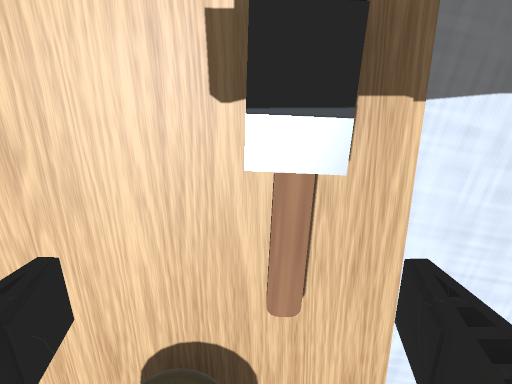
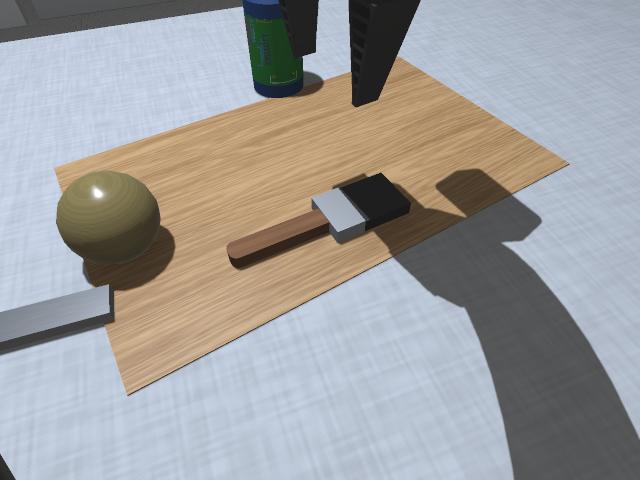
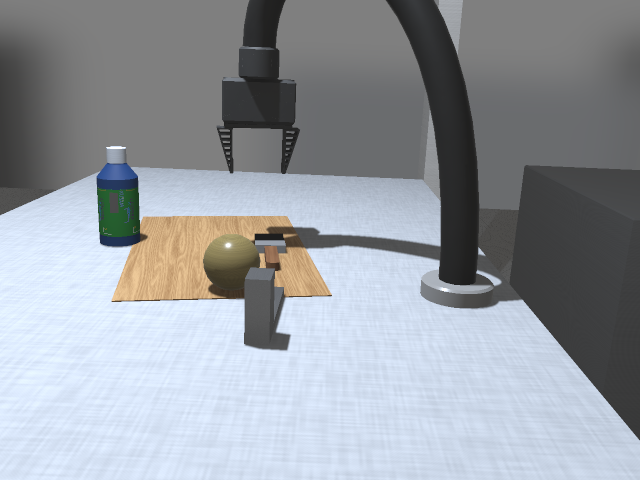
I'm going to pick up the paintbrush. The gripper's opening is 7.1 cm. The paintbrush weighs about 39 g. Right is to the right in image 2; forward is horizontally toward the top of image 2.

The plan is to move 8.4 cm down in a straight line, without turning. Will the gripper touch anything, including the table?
No.
